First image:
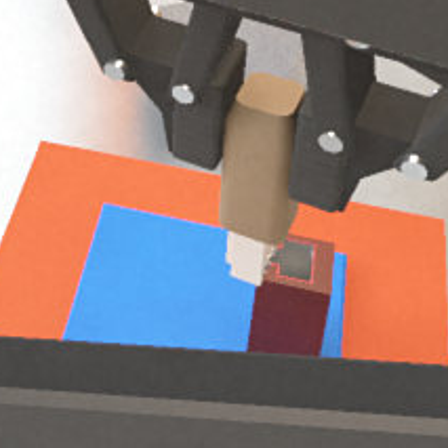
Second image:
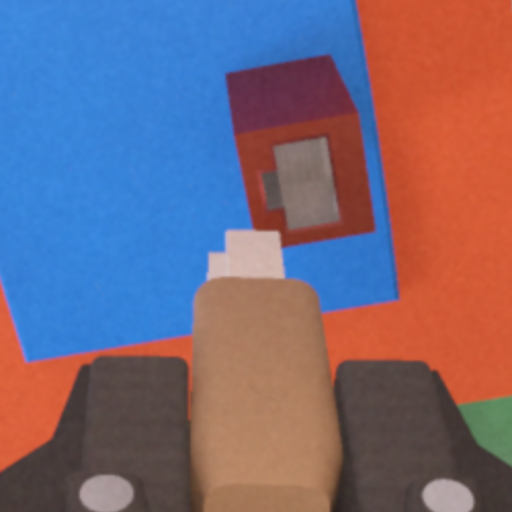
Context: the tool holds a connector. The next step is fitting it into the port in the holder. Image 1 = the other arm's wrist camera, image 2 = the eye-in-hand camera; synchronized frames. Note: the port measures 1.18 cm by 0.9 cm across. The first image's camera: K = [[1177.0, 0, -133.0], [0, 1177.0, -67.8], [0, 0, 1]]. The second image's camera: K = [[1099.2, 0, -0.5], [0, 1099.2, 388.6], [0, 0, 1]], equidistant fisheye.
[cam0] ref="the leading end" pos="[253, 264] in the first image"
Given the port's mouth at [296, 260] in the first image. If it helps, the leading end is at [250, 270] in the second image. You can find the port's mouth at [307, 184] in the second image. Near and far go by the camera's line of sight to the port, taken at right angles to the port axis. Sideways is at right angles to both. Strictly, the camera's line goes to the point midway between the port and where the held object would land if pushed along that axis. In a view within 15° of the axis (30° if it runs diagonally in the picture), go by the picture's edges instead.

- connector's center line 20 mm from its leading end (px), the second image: [256, 355]

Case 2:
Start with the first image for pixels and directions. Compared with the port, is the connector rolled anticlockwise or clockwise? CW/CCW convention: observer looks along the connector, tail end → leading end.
clockwise

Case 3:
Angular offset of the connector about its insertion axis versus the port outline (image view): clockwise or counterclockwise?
clockwise
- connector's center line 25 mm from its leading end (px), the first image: [261, 183]
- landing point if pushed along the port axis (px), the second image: [249, 255]

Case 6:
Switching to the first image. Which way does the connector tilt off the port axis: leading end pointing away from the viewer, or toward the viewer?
away

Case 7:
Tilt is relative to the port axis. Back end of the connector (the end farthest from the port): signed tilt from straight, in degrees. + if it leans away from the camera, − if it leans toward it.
-2°
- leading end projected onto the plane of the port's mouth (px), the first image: [251, 277]
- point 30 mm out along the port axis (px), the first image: [312, 161]

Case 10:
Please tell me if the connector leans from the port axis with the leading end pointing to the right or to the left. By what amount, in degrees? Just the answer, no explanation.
1° right

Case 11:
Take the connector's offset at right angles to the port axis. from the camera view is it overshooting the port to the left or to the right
to the left

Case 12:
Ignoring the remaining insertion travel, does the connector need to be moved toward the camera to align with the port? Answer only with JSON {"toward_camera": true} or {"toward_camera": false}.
{"toward_camera": false}

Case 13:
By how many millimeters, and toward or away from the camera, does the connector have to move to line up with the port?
8.8 mm away from the camera.
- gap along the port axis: 4.3 mm
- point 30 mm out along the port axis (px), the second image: [335, 292]
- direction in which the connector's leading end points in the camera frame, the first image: [0.10, 0.85, 0.52]

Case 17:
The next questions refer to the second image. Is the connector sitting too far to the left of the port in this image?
Yes
